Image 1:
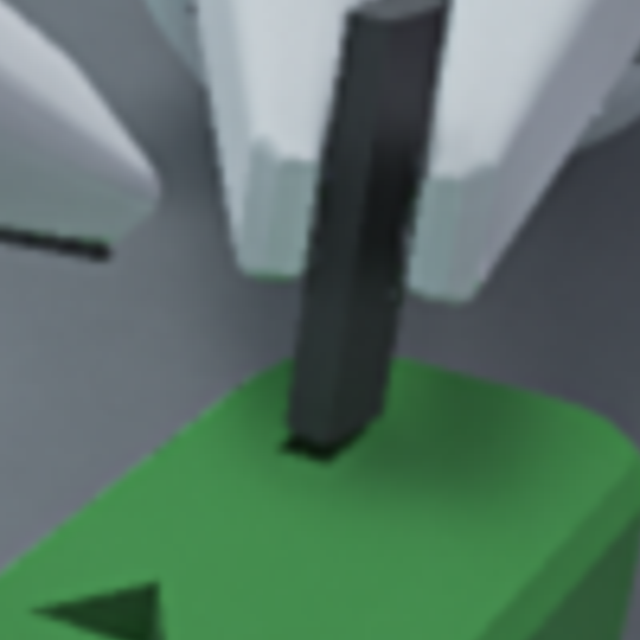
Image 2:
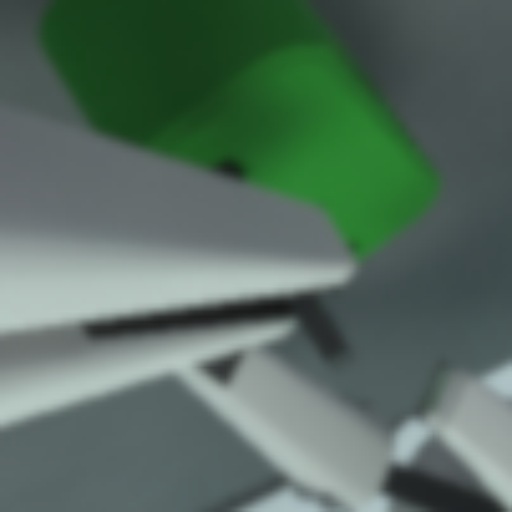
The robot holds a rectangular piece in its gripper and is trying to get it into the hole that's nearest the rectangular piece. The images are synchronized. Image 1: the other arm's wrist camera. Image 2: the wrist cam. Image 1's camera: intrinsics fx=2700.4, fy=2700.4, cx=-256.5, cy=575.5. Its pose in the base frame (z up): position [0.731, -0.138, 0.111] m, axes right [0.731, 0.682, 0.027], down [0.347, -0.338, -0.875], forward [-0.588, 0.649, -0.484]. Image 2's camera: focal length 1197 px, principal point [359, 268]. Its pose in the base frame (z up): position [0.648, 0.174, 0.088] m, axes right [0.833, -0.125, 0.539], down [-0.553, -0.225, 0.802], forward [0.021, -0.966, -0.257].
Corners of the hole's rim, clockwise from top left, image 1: [275, 449], [322, 409], [373, 424], [328, 464]
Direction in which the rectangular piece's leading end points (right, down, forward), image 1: [-0.04, 0.89, 0.45]
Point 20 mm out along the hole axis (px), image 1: [363, 175]
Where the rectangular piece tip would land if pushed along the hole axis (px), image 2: [222, 171]
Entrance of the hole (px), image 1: [325, 436]
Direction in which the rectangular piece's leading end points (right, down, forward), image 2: [-0.52, -0.80, 0.29]
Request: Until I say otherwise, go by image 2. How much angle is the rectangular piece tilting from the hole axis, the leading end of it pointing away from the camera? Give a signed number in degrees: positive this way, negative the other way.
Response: 2
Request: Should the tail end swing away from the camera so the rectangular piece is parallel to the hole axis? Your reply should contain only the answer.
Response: Yes
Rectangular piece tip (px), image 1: [334, 421]
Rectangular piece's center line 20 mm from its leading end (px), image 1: [374, 157]
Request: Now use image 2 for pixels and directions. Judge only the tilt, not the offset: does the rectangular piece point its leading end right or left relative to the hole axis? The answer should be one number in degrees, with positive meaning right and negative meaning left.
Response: 1
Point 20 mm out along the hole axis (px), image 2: [304, 292]
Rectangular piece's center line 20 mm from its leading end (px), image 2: [299, 293]
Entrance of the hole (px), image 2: [227, 173]
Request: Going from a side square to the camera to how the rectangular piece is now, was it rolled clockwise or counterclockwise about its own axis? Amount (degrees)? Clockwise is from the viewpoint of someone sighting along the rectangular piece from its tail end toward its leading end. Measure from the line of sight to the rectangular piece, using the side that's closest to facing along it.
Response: Can't tell exactly from this view: probably between 30° clockwise and 11° counterclockwise. A closer look or another angle would help.
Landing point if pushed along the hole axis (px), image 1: [333, 427]
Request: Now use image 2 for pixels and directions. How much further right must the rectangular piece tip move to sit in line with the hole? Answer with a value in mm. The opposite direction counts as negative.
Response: 0.4
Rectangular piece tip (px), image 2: [223, 174]
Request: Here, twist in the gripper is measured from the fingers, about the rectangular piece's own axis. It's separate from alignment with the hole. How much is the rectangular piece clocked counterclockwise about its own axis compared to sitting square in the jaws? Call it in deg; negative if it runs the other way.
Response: -28
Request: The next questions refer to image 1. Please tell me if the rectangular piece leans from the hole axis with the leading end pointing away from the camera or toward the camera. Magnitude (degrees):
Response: 2° toward
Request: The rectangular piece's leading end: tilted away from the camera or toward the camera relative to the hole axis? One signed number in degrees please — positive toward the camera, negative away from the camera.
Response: 2
